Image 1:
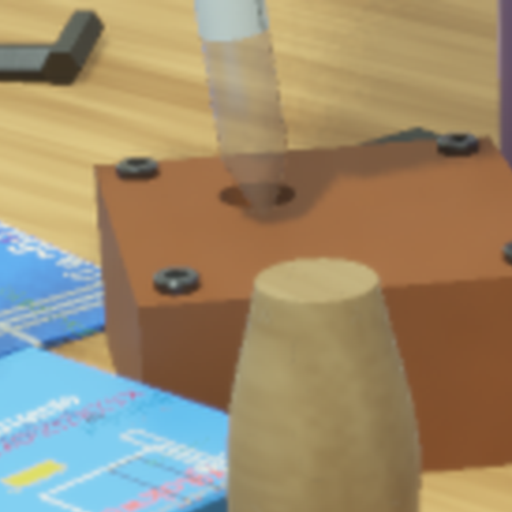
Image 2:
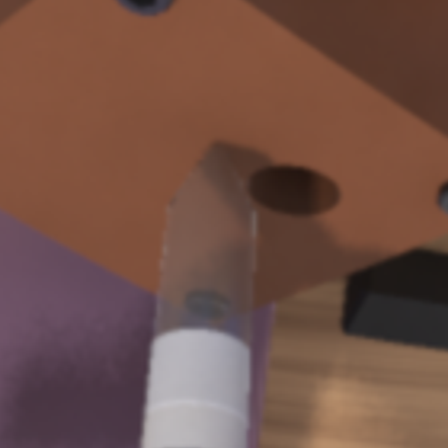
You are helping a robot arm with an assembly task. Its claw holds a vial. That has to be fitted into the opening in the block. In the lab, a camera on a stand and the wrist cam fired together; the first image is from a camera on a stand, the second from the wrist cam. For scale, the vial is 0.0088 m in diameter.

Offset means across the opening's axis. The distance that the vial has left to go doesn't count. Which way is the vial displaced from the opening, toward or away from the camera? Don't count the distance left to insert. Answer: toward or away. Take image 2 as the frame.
toward
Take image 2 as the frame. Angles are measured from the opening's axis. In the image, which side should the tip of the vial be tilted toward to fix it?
Right
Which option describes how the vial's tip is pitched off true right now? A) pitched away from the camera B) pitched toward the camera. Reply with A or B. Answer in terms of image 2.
A
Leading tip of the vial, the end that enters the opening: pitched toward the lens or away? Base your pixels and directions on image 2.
Away
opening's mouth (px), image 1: [257, 195]
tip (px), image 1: [264, 213]
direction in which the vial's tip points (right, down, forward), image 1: [0.13, 0.86, 0.50]
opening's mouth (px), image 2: [293, 191]
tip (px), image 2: [216, 153]
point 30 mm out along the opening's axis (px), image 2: [255, 439]
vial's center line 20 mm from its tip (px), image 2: [204, 315]
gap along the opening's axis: 1.4 mm
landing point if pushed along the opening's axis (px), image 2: [219, 142]
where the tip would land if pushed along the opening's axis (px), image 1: [264, 223]
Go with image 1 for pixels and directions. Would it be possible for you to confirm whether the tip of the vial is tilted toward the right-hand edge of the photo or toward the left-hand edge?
It is tilted toward the right-hand edge.
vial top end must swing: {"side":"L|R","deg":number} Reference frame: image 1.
{"side":"R","deg":6.6}
